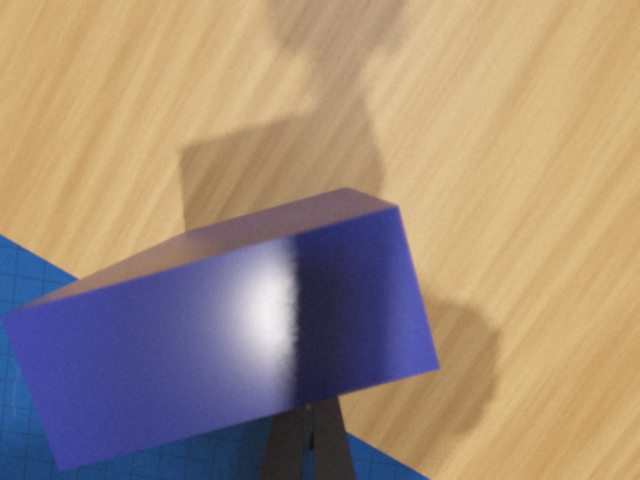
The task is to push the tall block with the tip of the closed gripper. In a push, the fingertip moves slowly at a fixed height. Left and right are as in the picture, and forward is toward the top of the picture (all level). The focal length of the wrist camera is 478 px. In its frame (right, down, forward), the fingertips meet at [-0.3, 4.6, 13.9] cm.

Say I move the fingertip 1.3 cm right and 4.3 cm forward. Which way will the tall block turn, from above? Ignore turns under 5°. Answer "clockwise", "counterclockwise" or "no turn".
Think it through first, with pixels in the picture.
The push goes from [308, 399] to [355, 255].
In the picture, it goes mostly up.
The center of mass is at [260, 272]. Projected to the push's height, it's at [267, 257].
The push's line passes right of the center of mass.
Pushing up, right of the center of mass, turns it counterclockwise.
Answer: counterclockwise

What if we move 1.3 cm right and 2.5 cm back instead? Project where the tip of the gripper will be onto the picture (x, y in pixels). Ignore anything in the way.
[352, 476]

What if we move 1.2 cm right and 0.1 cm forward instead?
[347, 395]
